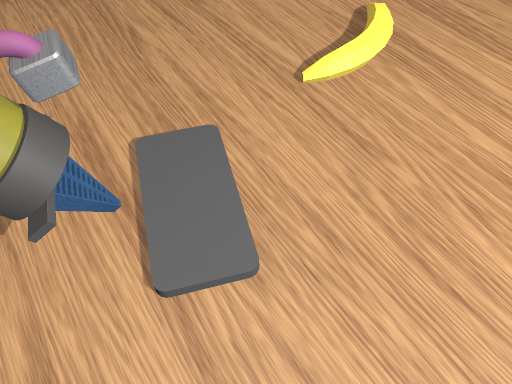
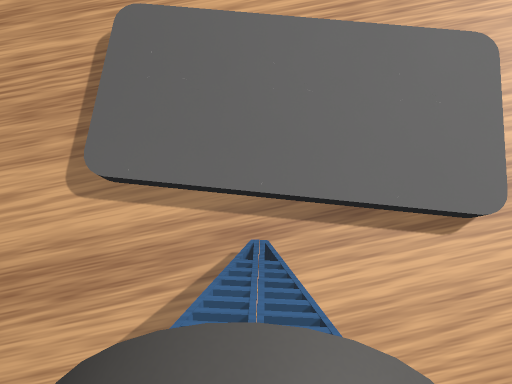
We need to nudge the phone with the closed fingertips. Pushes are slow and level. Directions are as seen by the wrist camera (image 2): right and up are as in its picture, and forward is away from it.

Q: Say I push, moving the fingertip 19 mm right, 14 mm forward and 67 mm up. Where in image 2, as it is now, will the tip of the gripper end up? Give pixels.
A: (304, 83)

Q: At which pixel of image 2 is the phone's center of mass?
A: (296, 106)

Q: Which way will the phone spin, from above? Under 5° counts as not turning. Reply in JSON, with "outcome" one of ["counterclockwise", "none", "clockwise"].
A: {"outcome": "none"}

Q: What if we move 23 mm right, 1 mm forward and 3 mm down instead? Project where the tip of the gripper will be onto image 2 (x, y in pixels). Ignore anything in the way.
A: (319, 255)

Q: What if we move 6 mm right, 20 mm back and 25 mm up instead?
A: (279, 180)

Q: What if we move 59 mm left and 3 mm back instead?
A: (96, 251)

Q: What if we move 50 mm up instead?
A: (259, 116)

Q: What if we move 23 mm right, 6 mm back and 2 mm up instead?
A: (323, 248)

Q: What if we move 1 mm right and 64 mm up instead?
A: (262, 78)
